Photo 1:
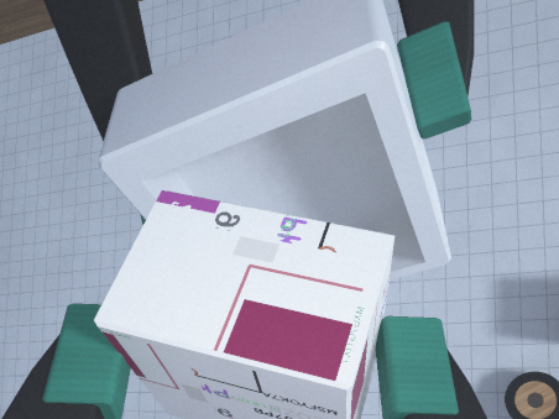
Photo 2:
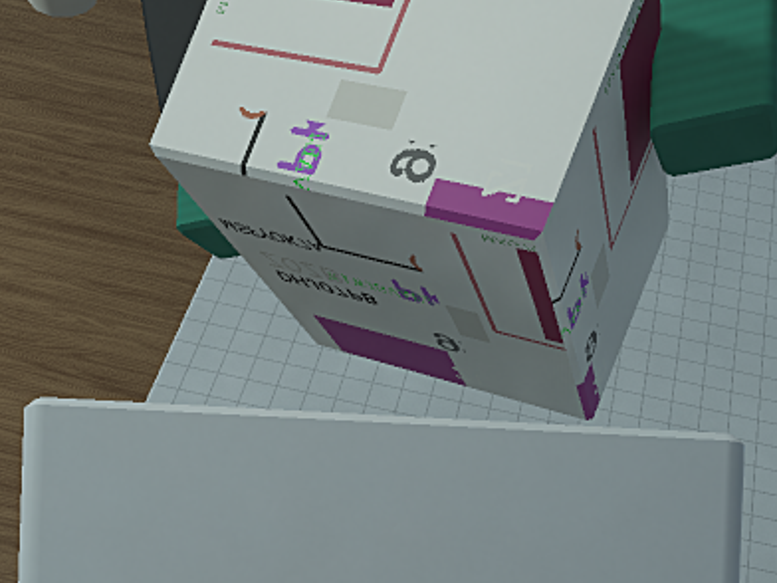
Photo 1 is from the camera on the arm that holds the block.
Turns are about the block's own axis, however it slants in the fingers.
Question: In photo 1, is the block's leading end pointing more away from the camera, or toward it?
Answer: away
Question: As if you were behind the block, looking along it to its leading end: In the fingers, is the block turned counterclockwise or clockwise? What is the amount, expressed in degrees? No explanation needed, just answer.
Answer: counterclockwise, 9°
